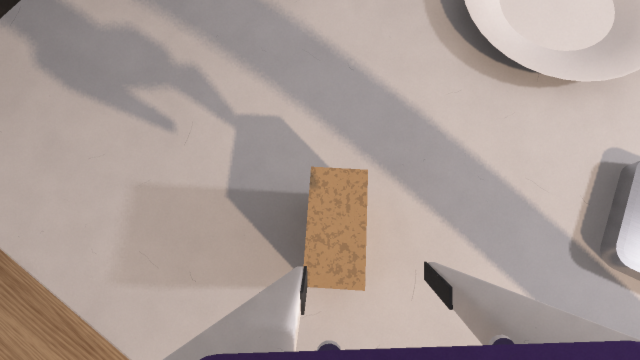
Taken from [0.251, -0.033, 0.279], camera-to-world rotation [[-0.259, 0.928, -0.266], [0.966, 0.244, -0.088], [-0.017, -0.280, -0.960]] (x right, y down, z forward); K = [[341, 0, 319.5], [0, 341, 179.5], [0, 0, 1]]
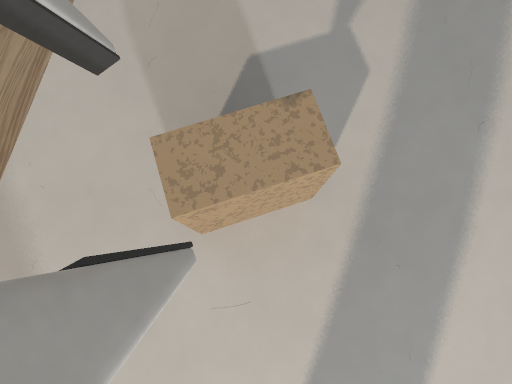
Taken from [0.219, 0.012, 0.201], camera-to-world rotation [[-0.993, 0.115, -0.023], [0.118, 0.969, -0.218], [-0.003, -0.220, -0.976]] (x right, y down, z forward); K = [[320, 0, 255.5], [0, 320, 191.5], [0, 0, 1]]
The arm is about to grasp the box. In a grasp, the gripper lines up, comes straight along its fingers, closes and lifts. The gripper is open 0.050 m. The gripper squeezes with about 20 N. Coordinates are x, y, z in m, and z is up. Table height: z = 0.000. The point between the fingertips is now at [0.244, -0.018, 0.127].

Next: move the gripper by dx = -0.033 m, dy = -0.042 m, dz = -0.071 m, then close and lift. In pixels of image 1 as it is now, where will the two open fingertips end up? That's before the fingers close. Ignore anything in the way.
[266, 209] and [341, 206]

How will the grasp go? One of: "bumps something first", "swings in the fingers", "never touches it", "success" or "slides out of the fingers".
bumps something first

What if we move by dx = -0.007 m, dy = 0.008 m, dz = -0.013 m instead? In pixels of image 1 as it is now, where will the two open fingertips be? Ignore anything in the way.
[329, 265] and [435, 261]

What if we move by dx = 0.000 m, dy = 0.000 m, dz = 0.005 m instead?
[306, 274] and [426, 270]
